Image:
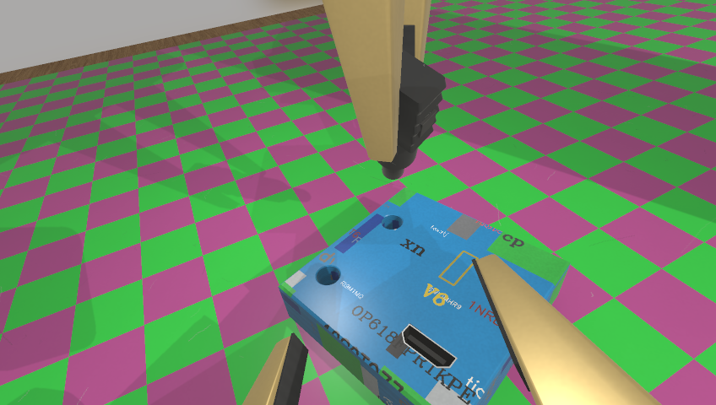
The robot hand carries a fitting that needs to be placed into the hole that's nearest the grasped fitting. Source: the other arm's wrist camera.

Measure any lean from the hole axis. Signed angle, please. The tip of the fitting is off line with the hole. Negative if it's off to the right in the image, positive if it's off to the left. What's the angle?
4.2°

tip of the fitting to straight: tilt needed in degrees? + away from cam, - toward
-29.3°

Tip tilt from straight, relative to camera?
29.3° away from the camera.

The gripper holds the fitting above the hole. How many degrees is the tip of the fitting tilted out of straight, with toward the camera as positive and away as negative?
-29.3°

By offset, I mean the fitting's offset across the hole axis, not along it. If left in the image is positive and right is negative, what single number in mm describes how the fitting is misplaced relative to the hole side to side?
-1.1 mm

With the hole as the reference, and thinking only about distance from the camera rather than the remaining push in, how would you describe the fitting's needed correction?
Closer to the camera

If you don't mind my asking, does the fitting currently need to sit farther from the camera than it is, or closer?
closer

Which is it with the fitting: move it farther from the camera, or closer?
Move it closer to the camera, 4.4 mm.
